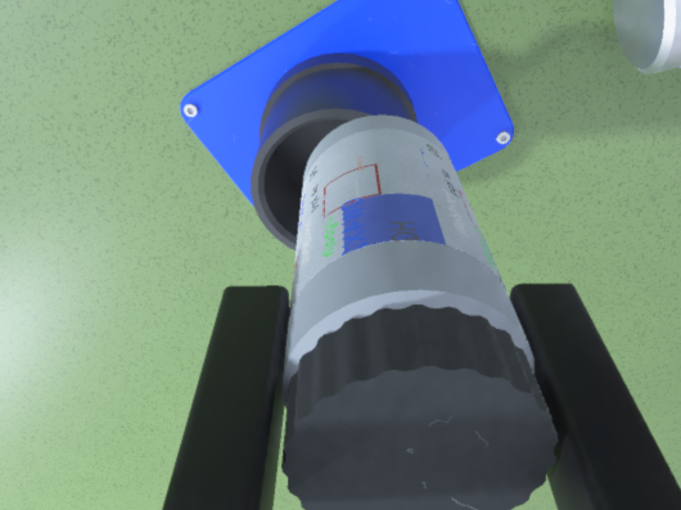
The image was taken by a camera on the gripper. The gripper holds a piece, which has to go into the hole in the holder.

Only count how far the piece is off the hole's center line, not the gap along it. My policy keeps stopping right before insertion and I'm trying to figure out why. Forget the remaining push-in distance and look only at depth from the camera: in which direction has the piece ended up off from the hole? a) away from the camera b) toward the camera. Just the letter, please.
b
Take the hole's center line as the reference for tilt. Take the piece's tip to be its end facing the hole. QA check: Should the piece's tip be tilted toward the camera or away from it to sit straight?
The tip should be tilted 2° toward the camera.
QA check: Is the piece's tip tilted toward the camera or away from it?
The tip is tilted 2° away from the camera.
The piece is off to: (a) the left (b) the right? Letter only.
b
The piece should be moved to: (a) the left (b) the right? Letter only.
a
